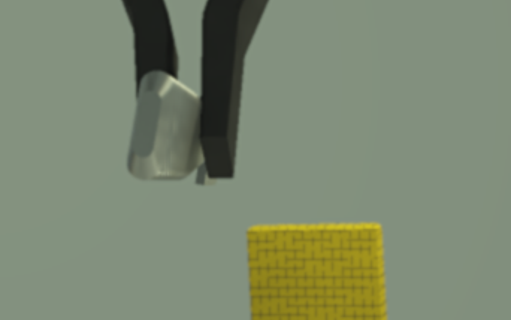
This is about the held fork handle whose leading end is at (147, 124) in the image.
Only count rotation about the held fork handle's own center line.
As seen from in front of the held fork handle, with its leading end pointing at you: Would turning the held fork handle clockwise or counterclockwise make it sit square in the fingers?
counterclockwise

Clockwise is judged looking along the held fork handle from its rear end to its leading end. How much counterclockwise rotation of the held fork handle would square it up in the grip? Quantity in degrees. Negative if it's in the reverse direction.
-10
